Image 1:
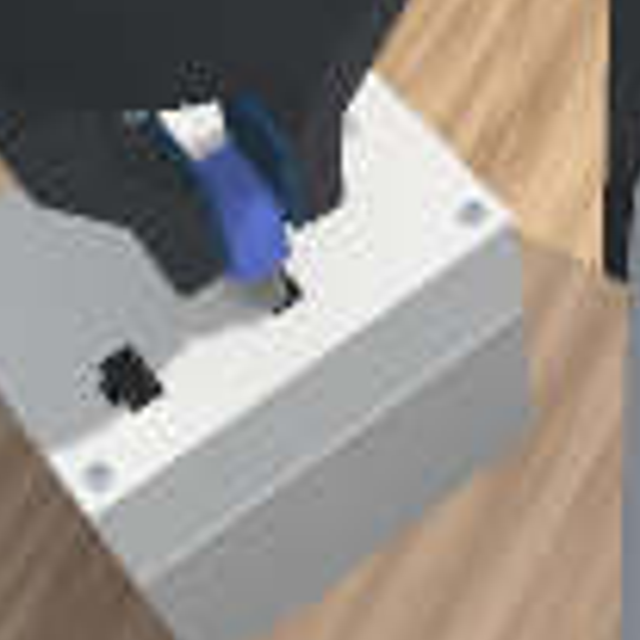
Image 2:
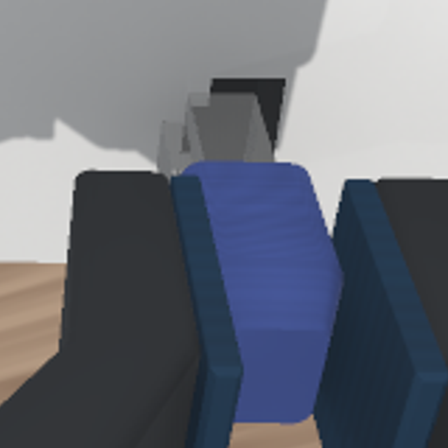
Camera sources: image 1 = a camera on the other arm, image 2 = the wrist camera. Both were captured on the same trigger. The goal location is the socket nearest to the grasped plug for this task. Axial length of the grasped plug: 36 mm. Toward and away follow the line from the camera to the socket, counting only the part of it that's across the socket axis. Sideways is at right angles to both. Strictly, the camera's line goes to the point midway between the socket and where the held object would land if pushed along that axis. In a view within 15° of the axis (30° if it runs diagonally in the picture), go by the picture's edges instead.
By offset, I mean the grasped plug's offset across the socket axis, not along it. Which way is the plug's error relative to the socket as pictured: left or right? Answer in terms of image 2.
Left

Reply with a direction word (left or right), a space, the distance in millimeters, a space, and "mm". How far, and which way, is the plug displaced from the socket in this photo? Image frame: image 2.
left 3 mm

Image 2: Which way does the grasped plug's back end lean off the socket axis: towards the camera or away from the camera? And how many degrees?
Towards, 1°
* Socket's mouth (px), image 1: [270, 283]
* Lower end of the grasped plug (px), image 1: [255, 287]
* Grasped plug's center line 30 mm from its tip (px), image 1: [231, 195]
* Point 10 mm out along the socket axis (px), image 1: [262, 257]
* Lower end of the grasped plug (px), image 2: [213, 142]
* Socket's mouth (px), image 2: [241, 130]
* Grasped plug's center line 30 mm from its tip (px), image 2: [259, 328]
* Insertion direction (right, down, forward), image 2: [0.07, -0.65, 0.76]
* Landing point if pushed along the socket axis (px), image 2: [211, 131]
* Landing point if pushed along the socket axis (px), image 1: [257, 292]
